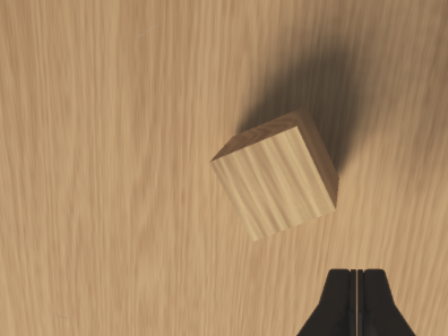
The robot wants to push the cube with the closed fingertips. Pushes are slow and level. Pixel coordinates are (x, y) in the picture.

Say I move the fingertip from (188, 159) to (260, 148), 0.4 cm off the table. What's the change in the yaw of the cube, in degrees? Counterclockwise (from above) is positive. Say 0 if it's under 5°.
-25
